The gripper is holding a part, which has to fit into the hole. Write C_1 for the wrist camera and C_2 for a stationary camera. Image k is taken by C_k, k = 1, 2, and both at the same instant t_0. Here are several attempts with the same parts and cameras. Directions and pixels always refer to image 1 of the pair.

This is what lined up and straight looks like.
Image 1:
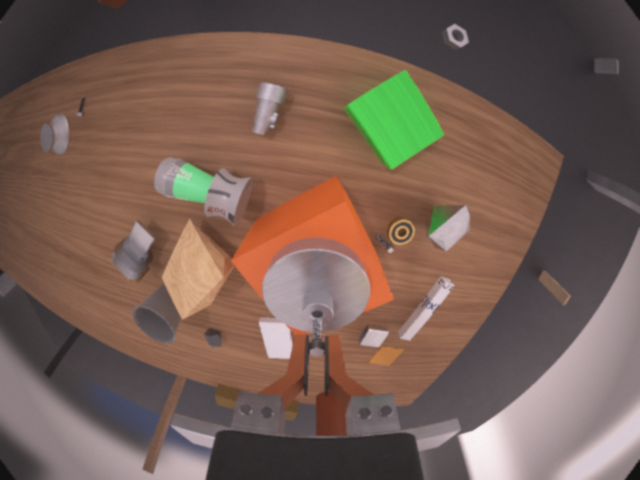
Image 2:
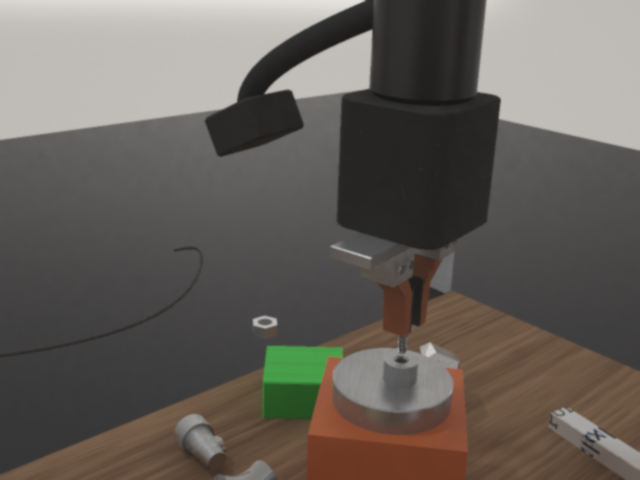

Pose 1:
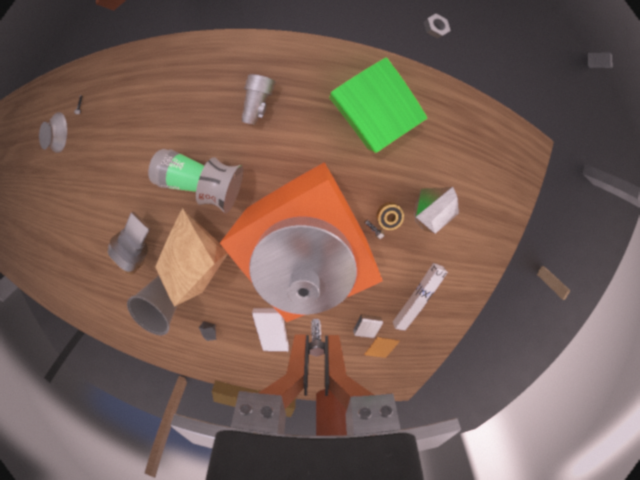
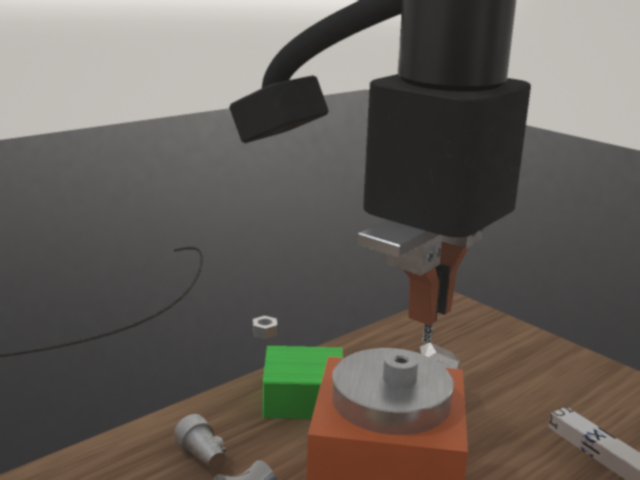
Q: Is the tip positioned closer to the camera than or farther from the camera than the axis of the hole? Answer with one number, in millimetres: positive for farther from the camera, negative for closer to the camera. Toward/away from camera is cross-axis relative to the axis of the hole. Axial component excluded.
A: 10
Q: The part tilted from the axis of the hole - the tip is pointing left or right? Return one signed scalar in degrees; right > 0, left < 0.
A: -1.6
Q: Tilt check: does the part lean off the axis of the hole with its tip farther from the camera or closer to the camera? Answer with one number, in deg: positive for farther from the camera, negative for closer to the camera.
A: 1.0
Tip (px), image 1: (315, 321)
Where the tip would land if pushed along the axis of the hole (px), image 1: (315, 307)
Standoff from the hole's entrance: 12 mm

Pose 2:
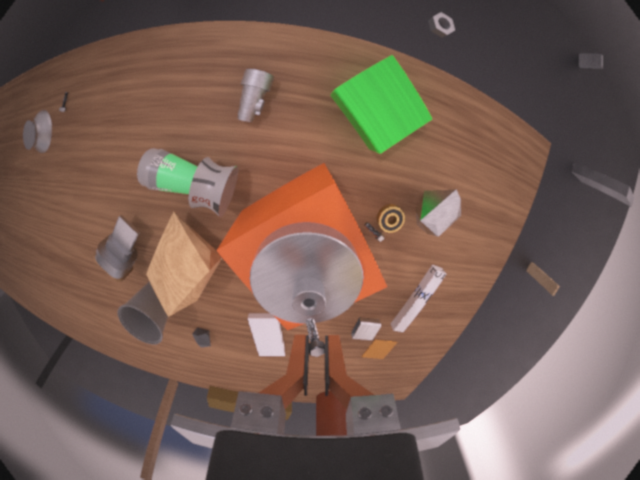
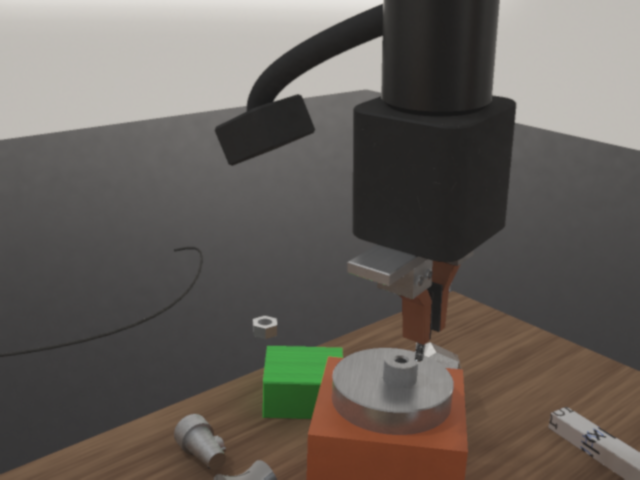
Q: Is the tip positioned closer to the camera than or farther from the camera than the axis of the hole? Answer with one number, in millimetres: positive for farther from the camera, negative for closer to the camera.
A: 10
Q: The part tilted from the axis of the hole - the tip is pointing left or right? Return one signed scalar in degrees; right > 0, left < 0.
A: -8.1
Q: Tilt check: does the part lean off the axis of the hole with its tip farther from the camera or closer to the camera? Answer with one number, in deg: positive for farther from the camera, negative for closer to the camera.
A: -0.5
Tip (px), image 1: (310, 321)
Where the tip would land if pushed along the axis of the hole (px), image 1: (309, 317)
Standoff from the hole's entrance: 3 mm

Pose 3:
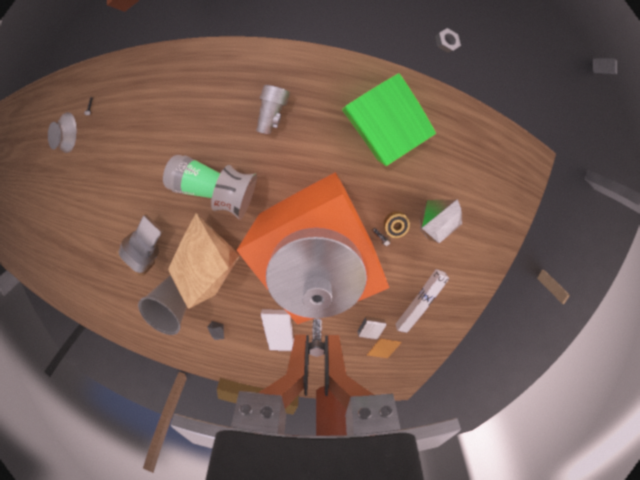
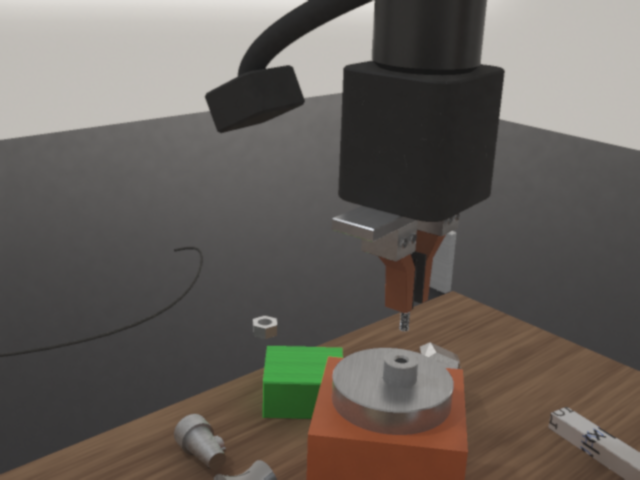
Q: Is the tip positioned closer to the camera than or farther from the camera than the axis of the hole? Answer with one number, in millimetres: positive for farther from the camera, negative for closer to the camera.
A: 0
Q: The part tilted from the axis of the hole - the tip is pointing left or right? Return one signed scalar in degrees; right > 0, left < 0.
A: 0.0
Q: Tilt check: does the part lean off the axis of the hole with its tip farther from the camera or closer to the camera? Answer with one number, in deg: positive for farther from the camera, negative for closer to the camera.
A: 0.0
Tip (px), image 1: (317, 321)
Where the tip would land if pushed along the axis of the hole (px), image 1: (317, 300)
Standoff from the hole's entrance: 18 mm
